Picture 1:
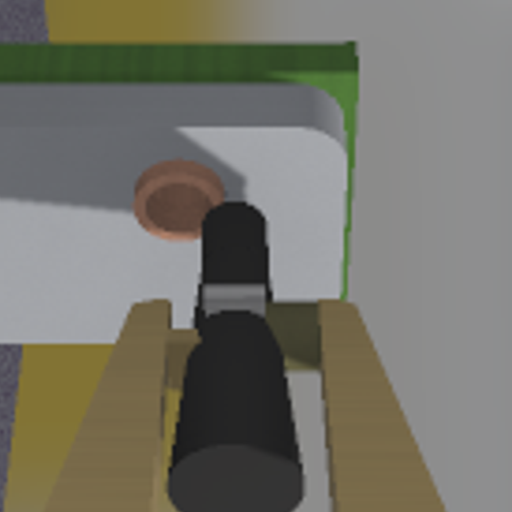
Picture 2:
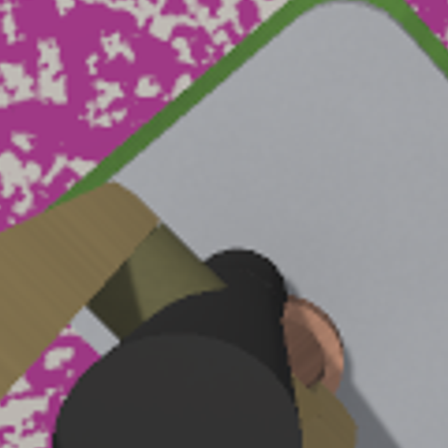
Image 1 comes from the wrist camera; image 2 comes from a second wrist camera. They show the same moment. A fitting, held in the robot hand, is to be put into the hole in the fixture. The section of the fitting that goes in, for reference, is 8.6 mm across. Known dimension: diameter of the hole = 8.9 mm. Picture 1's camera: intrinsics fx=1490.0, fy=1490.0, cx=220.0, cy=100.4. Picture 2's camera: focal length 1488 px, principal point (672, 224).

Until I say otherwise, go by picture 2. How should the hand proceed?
Shift the fitting 4.9 mm right and 5.8 mm farther from the camera. Then slide it straight in.

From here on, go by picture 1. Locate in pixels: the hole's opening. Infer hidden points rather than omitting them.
(179, 208)

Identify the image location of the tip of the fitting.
(234, 224)

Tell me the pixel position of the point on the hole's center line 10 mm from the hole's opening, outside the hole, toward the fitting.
(176, 262)

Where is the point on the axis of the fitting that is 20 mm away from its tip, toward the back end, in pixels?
(235, 337)

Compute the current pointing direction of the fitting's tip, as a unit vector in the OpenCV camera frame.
[0.00, -0.62, 0.78]

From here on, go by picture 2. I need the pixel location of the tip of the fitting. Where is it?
(238, 294)

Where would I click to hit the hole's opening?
(276, 364)

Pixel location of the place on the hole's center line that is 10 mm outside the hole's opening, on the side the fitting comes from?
(269, 397)

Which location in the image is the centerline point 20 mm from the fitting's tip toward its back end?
(215, 354)

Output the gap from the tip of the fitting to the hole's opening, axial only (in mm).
0.6

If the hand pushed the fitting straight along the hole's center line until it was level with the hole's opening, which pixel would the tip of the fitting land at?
(238, 292)

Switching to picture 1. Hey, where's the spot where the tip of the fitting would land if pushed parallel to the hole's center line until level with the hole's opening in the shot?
(234, 220)

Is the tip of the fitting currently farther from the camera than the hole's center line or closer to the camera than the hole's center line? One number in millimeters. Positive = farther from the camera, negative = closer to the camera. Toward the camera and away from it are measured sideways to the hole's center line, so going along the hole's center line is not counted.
1.9

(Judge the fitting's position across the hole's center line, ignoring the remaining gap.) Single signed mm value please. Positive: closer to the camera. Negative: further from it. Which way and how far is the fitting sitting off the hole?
-1.9

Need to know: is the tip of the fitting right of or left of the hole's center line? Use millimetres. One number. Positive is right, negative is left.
7.4

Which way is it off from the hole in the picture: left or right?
Right
